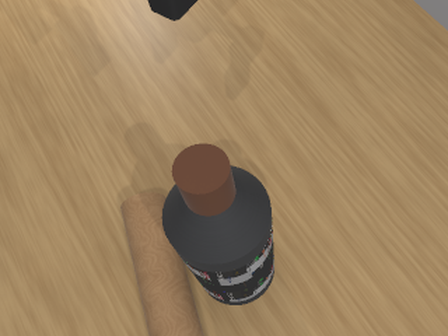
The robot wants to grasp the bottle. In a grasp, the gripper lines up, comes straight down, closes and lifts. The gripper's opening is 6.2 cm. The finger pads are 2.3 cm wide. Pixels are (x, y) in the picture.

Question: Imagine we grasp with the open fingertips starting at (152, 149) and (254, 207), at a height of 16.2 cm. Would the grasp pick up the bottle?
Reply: Yes
